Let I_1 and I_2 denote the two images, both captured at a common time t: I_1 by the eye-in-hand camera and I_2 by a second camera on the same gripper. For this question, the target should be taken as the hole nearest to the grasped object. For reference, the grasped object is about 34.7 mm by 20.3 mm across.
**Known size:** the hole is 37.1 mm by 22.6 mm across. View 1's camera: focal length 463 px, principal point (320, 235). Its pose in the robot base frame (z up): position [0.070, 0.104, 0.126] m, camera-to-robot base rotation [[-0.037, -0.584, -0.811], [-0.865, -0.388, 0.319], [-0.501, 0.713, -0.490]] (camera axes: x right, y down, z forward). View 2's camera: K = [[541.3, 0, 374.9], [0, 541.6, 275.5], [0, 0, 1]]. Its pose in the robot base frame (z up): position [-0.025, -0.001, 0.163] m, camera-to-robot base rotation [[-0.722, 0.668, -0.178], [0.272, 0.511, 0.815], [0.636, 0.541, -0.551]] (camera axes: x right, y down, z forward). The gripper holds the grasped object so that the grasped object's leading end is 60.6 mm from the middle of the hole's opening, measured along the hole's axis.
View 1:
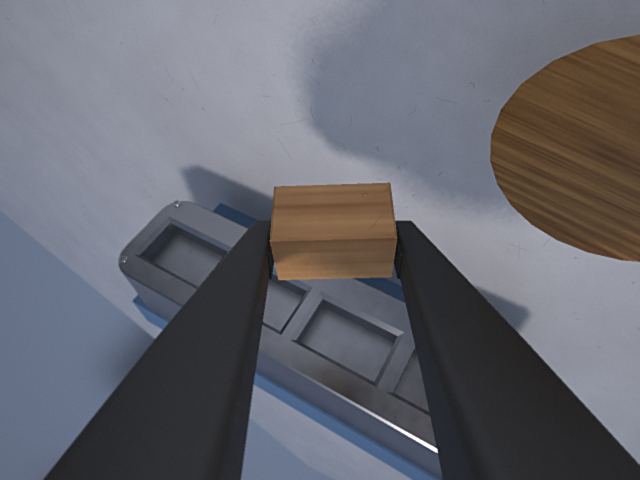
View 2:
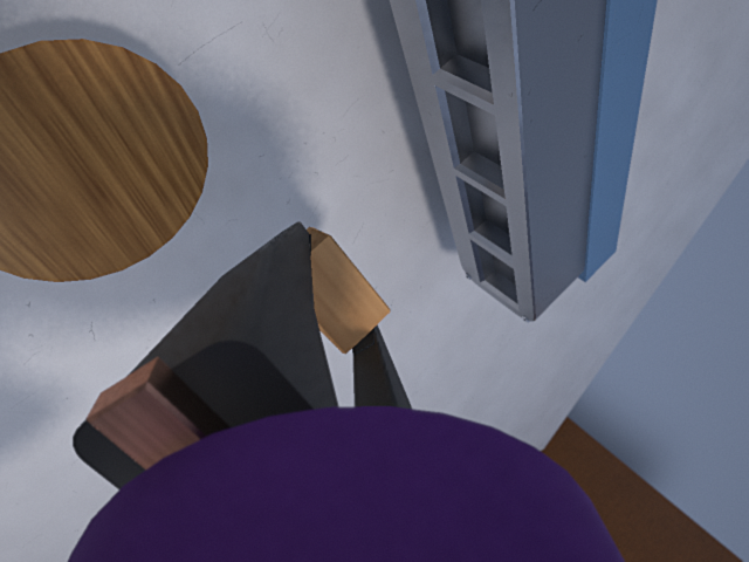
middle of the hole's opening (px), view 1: (346, 336)
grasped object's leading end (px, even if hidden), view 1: (334, 252)
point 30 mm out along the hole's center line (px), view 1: (347, 303)
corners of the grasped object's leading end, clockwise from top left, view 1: (284, 230), (383, 227), (388, 276), (281, 279)
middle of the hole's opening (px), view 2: (471, 145)
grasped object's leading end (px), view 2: (351, 267)
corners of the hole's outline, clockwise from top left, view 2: (440, 92), (490, 117), (500, 193), (456, 166)
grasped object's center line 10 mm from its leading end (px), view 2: (329, 287)
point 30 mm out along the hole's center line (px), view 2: (411, 199)
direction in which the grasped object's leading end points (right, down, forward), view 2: [0.72, -0.67, 0.16]
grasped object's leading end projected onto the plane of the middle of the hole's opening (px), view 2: (474, 155)
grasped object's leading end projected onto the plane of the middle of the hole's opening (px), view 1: (336, 331)
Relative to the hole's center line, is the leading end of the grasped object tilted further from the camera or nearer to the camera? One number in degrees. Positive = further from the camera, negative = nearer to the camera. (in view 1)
-1
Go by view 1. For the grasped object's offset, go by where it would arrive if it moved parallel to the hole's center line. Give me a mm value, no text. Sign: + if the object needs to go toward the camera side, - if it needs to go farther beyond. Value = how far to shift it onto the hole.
2
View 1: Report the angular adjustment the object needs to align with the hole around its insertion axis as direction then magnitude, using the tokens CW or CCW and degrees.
CW 30
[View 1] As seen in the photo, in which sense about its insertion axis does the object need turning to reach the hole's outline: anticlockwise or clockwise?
clockwise
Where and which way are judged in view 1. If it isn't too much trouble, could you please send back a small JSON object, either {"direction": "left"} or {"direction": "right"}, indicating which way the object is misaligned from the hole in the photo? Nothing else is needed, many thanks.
{"direction": "left"}
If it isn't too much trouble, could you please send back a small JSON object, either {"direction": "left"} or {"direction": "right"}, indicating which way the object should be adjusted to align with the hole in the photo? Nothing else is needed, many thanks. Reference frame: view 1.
{"direction": "right"}
